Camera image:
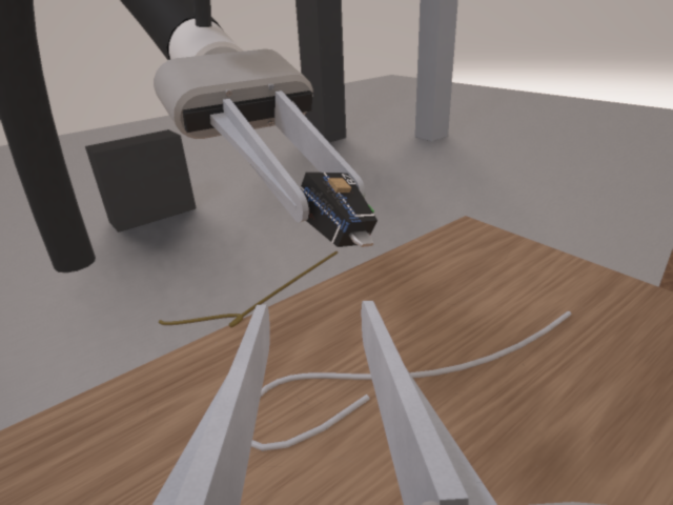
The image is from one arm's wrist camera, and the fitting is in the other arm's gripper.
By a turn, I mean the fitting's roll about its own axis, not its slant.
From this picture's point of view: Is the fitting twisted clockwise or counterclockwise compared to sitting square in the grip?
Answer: Clockwise
